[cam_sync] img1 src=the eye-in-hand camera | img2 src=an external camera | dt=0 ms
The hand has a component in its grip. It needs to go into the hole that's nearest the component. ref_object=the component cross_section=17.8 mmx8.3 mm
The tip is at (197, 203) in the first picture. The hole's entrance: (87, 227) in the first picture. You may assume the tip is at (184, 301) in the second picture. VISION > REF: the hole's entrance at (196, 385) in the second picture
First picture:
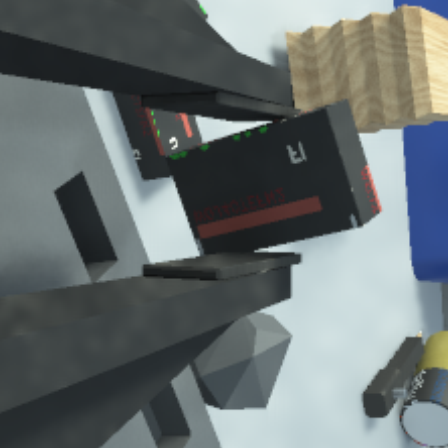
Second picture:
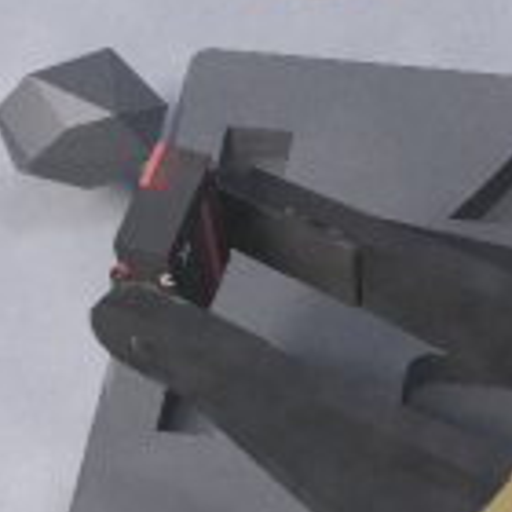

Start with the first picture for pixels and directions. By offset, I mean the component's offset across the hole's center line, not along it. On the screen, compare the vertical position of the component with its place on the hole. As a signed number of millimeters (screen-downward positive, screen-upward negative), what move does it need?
+1.8 mm
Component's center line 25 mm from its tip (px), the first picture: (330, 168)
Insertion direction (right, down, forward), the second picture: [0.06, 0.61, 0.79]
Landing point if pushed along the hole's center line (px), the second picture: (201, 398)
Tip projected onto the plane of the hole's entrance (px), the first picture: (78, 218)
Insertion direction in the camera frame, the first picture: [-0.90, 0.09, 0.43]

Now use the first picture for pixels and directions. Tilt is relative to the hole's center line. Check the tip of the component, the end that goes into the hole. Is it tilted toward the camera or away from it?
Away from it

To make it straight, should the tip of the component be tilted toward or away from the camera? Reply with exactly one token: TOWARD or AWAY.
TOWARD
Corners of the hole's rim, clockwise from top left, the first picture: (53, 191), (82, 170), (118, 260), (92, 284)

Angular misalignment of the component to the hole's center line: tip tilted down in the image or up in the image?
Down

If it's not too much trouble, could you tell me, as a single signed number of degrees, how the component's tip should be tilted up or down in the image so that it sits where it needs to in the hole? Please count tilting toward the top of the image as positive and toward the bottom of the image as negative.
+6.1°
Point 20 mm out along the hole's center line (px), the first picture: (181, 216)

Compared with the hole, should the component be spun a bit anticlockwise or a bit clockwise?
anticlockwise

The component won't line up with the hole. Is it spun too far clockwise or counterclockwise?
It's spun 10.2° too far clockwise.

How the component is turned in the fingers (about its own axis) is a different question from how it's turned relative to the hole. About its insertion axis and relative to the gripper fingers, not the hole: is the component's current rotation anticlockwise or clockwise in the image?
anticlockwise

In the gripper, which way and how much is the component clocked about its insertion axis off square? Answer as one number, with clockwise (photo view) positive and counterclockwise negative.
-14.9°
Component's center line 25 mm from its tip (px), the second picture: (165, 213)

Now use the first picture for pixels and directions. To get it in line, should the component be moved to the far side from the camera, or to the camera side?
To the far side from the camera, 2.0 mm.

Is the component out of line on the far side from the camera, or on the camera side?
On the camera side, 2.0 mm.
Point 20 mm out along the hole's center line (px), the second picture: (182, 306)
